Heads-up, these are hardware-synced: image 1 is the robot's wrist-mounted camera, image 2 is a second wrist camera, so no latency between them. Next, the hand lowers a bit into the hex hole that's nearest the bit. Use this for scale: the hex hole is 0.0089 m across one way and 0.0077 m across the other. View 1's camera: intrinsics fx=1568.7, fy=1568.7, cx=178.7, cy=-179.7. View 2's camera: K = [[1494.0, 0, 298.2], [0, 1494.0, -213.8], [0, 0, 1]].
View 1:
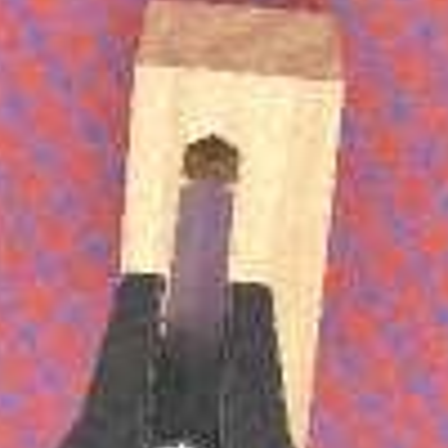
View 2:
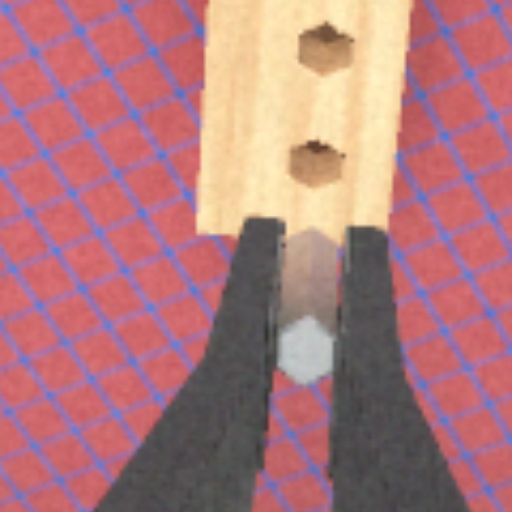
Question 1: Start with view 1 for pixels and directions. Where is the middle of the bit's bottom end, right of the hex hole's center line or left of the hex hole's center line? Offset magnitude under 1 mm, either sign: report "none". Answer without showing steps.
none
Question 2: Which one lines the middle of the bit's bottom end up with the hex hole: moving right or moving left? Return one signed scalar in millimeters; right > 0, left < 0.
0
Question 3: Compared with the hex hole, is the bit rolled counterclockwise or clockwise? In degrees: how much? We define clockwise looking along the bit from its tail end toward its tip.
0°
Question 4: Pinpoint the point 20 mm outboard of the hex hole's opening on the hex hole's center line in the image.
(206, 233)
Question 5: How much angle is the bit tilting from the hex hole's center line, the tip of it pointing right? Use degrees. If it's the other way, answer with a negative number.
1
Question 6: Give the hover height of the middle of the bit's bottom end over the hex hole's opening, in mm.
16 mm
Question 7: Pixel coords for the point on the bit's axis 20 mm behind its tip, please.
(193, 327)
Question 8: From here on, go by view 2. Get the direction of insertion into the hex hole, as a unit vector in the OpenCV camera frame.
[0.06, -0.35, 0.93]
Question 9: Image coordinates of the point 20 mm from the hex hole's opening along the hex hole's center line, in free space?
(307, 253)
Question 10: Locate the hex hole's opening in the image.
(315, 166)
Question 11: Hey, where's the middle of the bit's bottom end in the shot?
(310, 254)
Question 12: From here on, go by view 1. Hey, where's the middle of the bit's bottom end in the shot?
(206, 197)
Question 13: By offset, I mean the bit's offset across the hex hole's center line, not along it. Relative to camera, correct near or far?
Far
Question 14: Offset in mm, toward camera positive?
3 mm
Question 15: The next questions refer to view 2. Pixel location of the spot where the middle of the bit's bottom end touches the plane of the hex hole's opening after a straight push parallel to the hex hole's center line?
(316, 183)
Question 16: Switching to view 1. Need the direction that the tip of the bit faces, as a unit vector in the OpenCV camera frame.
[0.09, -0.57, 0.82]
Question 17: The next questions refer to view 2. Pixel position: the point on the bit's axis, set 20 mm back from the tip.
(308, 301)
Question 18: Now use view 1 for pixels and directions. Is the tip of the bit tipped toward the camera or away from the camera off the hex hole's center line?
Toward
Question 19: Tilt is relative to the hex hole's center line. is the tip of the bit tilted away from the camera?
no
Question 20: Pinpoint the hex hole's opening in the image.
(211, 163)
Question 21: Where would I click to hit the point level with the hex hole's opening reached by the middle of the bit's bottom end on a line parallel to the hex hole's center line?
(210, 143)
